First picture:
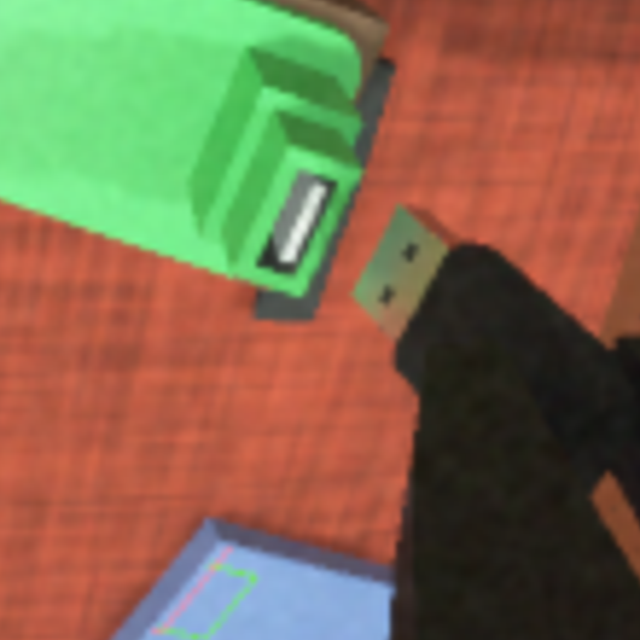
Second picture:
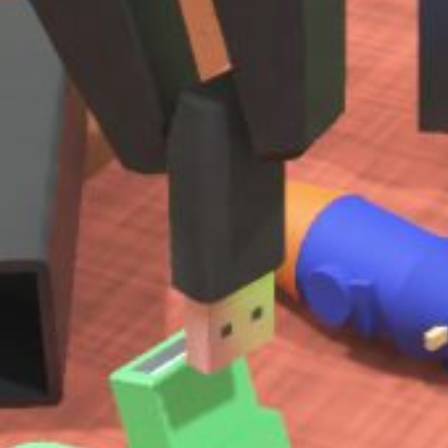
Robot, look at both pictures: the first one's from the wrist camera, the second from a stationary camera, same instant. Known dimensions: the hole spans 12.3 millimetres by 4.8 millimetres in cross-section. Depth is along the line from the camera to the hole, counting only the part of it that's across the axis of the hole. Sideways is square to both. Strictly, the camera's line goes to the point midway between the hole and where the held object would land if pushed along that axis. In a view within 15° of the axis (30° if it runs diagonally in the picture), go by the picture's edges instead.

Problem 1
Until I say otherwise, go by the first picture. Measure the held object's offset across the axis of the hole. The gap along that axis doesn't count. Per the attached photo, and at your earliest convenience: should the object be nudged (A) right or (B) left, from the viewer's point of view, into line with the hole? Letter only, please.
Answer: B
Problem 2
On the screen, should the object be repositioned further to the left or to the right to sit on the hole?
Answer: It should be repositioned further to the left.
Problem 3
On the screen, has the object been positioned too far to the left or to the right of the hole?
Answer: It has been positioned too far to the right.
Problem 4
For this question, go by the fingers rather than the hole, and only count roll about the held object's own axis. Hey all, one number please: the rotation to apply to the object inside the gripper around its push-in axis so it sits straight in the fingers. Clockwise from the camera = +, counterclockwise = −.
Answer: -24°
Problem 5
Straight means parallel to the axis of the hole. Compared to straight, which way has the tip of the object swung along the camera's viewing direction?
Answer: Toward the camera
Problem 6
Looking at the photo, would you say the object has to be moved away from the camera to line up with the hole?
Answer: No
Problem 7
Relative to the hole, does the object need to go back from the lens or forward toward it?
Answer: Forward toward the lens, 7.3 mm.
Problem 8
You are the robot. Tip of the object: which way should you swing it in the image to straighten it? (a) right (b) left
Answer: a
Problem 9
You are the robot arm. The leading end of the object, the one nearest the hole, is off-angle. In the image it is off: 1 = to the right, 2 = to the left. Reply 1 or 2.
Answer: 2
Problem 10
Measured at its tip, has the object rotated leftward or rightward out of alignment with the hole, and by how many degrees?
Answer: Leftward, 13°
